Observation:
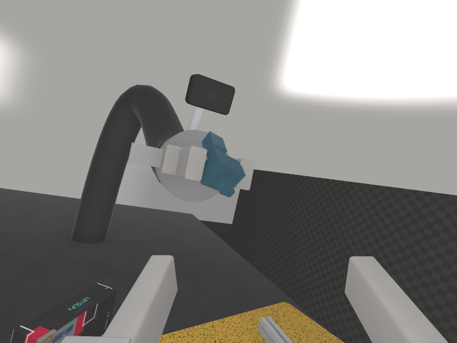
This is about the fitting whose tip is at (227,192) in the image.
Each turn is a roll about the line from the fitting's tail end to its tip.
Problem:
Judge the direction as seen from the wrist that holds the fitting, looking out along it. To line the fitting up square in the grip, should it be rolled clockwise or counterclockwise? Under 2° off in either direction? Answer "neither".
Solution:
Clockwise
